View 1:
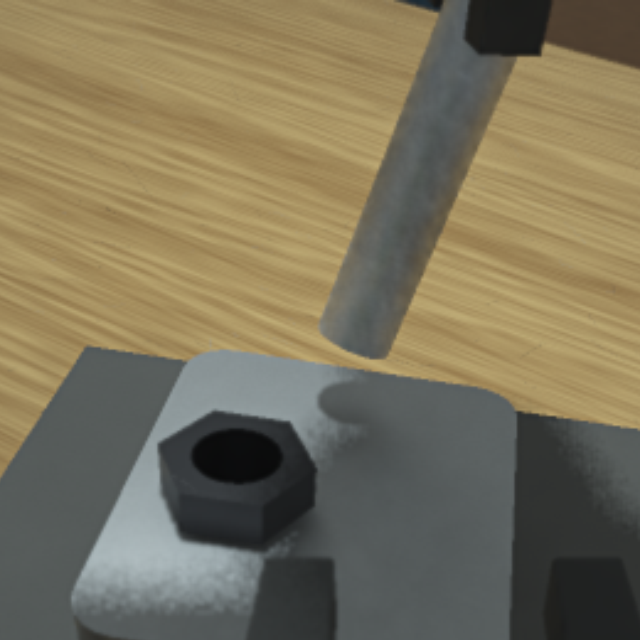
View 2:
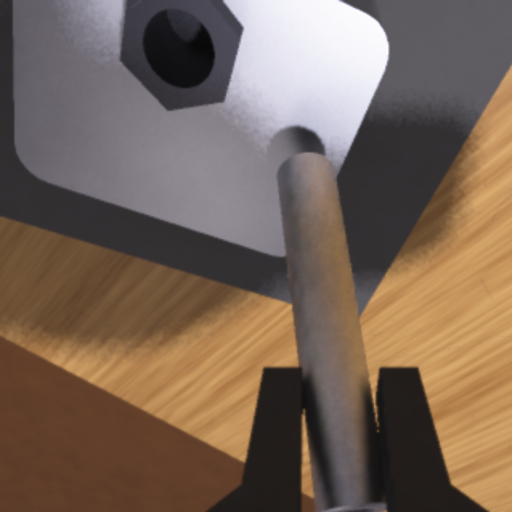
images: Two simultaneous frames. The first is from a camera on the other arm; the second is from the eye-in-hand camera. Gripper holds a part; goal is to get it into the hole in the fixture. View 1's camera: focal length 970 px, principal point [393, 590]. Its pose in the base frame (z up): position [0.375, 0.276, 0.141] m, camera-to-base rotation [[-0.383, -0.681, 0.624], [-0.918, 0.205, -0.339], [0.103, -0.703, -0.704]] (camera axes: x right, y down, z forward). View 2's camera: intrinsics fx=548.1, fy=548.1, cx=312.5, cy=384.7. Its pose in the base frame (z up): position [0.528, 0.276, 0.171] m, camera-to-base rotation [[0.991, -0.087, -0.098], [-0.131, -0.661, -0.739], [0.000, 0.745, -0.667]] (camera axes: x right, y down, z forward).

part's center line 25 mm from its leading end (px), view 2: [318, 264]
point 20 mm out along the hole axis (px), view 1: [235, 344]
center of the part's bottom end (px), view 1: [353, 340]
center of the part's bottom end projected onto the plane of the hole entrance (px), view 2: [306, 167]
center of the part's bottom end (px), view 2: [305, 174]
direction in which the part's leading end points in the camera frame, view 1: [-0.39, 0.78, 0.49]
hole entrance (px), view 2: [179, 50]
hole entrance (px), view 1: [237, 455]
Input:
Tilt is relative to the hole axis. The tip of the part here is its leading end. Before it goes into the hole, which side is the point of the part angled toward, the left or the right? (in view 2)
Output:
It's angled toward the left.
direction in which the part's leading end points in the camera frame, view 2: [-0.11, -0.92, 0.37]
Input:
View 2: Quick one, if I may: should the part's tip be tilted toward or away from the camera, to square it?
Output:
Away
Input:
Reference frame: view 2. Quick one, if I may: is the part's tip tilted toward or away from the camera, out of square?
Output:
Toward
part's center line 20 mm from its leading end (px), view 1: [396, 234]
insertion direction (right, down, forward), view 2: [0.00, -0.75, 0.67]
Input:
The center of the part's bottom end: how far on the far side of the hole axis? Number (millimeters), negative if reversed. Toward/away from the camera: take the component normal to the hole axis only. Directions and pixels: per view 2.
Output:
16.8
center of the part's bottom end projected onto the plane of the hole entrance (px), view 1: [351, 359]
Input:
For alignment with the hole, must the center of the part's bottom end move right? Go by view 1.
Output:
no
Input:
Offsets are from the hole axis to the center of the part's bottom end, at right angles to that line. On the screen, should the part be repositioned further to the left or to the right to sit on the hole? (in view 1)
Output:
It should be repositioned further to the left.
